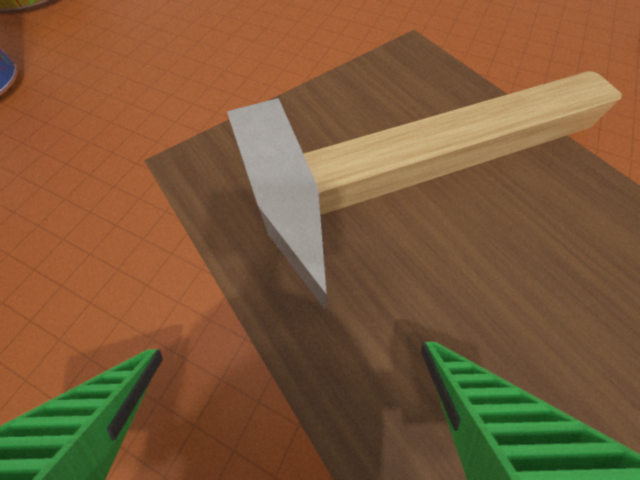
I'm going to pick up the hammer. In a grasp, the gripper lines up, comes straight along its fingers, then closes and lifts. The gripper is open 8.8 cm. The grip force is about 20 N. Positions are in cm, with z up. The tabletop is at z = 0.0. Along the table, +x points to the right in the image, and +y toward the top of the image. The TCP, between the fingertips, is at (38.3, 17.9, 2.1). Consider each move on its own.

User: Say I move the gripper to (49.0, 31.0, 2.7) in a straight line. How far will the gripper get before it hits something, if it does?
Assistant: About 5.8 cm

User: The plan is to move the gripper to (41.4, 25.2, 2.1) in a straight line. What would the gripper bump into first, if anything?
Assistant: The hammer

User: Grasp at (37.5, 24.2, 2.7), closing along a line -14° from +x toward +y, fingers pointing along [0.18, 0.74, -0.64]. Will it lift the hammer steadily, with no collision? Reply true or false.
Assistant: false

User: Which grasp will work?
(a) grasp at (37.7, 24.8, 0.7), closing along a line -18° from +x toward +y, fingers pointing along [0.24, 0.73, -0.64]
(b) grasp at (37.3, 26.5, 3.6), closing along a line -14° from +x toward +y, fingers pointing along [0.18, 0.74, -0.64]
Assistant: (a)

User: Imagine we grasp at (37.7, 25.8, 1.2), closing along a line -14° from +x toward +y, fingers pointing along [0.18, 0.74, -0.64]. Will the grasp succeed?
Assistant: Yes

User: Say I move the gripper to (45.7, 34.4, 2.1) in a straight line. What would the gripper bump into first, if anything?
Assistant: The hammer

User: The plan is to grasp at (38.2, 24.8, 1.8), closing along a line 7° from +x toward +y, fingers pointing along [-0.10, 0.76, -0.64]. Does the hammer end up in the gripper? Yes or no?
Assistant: Yes

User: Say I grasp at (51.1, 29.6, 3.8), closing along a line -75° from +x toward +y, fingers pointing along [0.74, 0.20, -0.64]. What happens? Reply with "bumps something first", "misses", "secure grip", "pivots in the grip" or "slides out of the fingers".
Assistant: misses

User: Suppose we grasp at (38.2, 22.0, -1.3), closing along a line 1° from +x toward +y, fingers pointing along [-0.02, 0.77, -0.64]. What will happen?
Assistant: A finger hits the table on the way in.
